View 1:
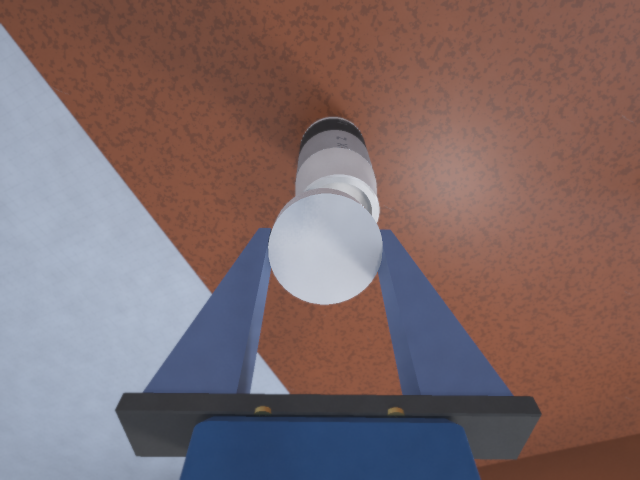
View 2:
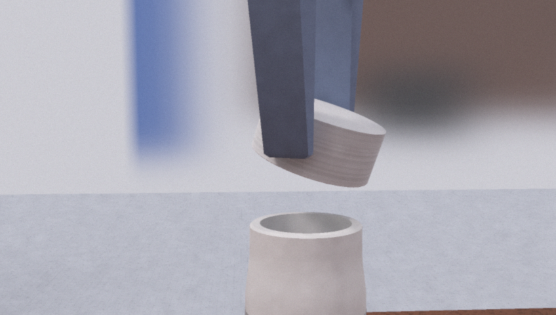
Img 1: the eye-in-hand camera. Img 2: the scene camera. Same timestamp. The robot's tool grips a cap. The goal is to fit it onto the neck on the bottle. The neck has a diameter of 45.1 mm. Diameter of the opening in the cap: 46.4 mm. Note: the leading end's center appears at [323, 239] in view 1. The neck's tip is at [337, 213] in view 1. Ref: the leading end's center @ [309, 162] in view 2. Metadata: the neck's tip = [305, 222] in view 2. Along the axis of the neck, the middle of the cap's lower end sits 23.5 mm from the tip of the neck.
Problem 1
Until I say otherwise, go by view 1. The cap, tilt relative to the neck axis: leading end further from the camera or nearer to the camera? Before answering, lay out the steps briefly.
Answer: If it were straight, the cap would be seen about 33° from end-on
It's seen about 14° from end-on
Its back end leans 33 - 14 = 19° nearer to the camera, so its leading end points further from the camera
=> Further
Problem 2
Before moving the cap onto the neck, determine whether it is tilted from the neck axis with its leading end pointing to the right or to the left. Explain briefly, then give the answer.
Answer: Leading end at [323, 239]
20 mm back along its center line: [325, 249]
If it were straight, that would be at [324, 263]
The difference has a component of 2.2 px to the right
At about 2.26 px/mm, that's 2.2 / 2.26 = 1.0 mm
Its back end leans asin(1.0 / 20) = 3° that way, so its leading end points to the left
=> Left
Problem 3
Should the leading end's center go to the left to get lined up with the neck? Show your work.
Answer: Leading end at [323, 239], neck at [337, 213]
Gap along the axis ≈ 23.5 mm
Pushed straight on, it lands at [323, 215]
Its miss has a component of 14.5 px to the left
Scale that way ≈ 1.85 px/mm
Offset = 14.5 / 1.85 = 7.8 mm
=> No
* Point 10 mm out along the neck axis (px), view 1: [338, 223]
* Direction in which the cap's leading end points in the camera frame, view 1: [-0.03, -0.24, 0.97]
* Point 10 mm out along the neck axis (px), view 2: [305, 198]
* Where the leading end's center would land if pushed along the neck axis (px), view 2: [309, 218]
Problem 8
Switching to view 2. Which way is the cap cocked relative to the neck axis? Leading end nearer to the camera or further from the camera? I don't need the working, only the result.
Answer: Further
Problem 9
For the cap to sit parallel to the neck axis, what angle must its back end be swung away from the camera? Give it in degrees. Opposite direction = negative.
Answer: 8
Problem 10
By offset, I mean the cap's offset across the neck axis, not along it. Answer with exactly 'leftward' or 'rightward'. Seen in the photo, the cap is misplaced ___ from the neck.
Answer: rightward
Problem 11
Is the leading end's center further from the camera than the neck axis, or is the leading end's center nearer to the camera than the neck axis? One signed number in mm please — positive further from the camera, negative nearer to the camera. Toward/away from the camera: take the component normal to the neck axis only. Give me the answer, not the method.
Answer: 7.7
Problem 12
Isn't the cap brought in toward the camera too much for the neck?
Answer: No
